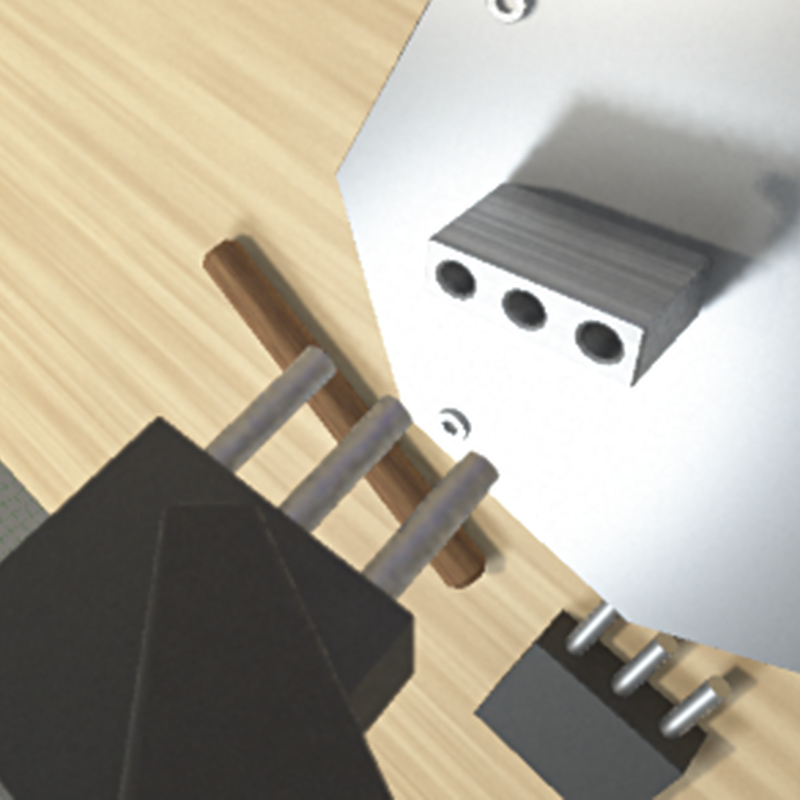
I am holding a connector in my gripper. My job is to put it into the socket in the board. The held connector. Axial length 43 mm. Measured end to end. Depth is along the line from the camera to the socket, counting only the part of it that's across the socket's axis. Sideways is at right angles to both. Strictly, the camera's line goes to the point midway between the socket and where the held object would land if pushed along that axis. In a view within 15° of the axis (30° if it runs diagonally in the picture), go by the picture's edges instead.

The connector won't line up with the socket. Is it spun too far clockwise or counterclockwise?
It's spun 4° too far clockwise.
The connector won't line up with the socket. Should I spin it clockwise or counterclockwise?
Spin it 4° counterclockwise.
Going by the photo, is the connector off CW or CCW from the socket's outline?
It's off 4° CW.
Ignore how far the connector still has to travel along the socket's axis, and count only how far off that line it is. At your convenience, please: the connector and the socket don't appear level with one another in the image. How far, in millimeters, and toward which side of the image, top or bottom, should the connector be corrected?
Toward the bottom, 1 mm
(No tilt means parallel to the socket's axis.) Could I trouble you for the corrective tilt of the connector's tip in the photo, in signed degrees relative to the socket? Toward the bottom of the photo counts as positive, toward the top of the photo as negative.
+4°
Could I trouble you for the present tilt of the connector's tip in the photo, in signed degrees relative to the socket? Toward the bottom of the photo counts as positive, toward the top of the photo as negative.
-4°
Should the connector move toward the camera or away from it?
away
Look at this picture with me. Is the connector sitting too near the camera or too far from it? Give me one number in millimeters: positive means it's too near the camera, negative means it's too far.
+9 mm
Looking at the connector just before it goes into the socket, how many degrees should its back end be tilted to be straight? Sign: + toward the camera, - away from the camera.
+14°
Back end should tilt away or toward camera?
toward
